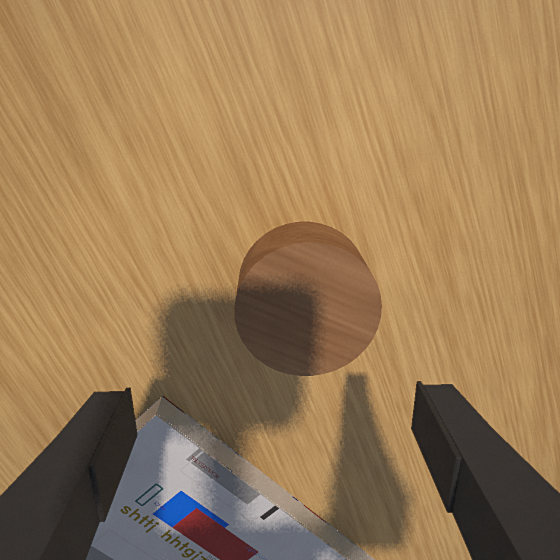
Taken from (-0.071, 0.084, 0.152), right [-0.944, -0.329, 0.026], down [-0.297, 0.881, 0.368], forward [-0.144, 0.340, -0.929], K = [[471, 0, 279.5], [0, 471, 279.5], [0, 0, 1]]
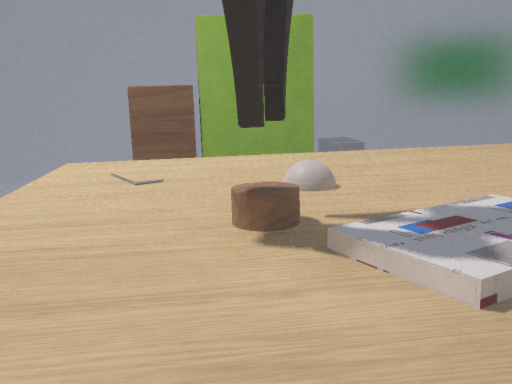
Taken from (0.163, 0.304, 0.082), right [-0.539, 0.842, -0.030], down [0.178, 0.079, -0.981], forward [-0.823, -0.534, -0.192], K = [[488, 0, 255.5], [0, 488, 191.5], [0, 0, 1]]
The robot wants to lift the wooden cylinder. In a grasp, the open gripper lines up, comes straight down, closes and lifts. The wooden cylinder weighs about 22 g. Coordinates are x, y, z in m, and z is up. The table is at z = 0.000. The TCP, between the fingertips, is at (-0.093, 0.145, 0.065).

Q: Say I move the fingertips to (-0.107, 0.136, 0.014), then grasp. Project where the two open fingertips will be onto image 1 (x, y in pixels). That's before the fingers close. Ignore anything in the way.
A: (224, 297) and (417, 293)

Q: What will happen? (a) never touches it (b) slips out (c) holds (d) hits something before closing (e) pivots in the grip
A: c
